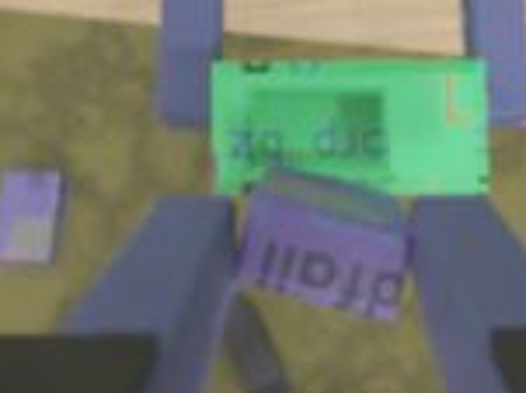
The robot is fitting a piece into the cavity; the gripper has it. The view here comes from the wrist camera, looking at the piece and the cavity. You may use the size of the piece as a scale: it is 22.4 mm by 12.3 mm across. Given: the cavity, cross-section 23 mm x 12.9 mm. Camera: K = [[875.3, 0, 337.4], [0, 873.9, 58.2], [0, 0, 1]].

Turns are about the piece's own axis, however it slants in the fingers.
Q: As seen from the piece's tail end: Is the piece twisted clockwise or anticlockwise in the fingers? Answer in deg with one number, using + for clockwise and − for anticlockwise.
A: 16
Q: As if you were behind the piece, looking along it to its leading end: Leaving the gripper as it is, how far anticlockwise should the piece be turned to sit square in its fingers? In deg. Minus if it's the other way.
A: 16
